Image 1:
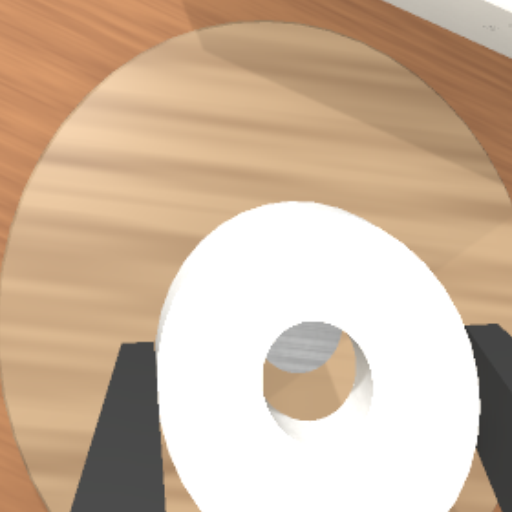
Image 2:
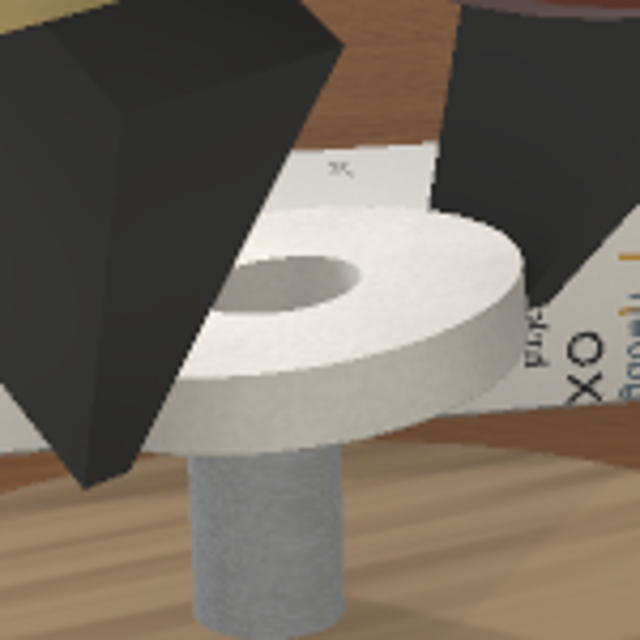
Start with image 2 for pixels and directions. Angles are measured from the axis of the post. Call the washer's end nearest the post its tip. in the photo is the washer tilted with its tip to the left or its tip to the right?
right
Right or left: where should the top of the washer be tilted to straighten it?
right
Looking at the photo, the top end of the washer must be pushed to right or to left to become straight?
right
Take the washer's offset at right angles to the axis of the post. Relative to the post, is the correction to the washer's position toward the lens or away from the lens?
Away from the lens
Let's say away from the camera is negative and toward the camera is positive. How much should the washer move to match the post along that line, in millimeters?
-4 mm
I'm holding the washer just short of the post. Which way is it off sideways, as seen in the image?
Right.
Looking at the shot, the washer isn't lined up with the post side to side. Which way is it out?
Right
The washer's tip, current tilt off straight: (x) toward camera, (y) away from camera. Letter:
y
